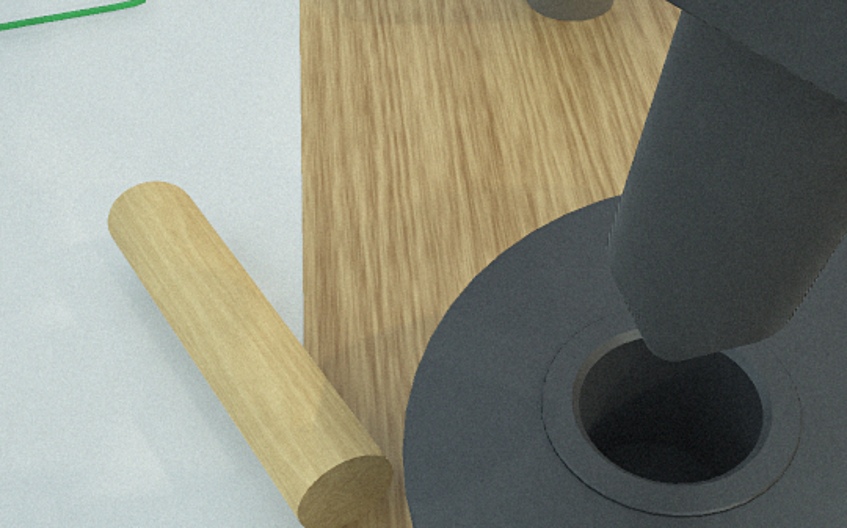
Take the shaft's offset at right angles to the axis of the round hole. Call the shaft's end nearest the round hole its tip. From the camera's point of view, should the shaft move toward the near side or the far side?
Toward the far side.
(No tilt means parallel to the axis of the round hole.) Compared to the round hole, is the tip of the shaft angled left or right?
Left.
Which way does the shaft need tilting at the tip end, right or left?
Right
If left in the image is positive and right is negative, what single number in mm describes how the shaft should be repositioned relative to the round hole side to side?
-3 mm
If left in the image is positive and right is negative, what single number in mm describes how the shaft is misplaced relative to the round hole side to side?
+3 mm
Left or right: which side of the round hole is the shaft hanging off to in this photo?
left
